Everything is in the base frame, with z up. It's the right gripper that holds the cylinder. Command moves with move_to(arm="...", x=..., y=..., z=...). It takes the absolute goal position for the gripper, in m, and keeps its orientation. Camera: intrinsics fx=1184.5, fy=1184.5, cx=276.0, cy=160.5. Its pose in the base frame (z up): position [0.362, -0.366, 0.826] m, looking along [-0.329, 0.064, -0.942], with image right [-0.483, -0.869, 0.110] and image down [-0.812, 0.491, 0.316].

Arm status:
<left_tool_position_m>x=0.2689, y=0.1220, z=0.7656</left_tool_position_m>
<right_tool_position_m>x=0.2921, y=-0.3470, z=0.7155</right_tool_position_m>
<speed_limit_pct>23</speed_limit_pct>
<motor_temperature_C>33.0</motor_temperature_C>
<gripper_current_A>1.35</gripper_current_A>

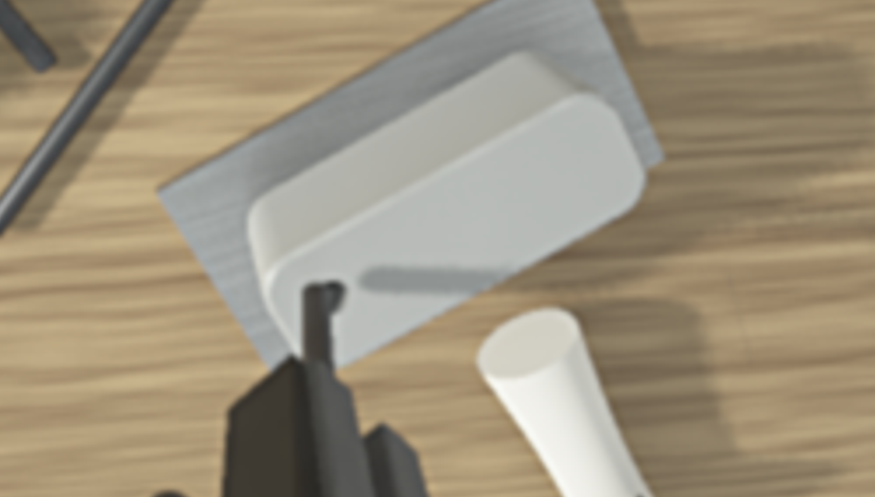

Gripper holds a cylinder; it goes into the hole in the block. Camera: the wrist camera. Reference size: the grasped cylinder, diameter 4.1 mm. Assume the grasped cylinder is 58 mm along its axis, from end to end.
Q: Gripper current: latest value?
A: 1.35 A
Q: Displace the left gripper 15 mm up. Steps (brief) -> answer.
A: Now at x=0.2689, y=0.1220, z=0.7656
Move by x=0.0000, y=0.0000, z=0.0150
x: 0.2689 + 0.0000 = 0.2689
y: 0.1220 + 0.0000 = 0.1220
z: 0.7656 + 0.0150 = 0.7806
Answer: move_to(arm="left", x=0.2689, y=0.1220, z=0.7806)
